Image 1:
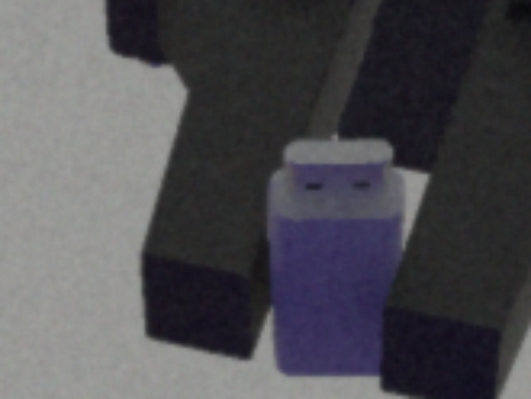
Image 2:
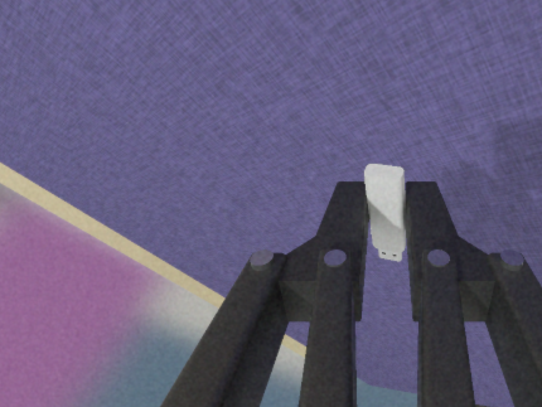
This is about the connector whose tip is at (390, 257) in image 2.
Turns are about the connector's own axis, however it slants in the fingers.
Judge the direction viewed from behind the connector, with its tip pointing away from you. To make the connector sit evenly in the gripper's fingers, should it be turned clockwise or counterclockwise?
Counterclockwise
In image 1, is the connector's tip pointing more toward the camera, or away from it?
Toward
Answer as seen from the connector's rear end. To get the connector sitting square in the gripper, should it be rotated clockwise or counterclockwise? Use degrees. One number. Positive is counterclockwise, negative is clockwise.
14.9
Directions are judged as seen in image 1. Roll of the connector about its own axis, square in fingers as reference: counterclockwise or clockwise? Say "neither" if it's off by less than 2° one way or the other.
Counterclockwise
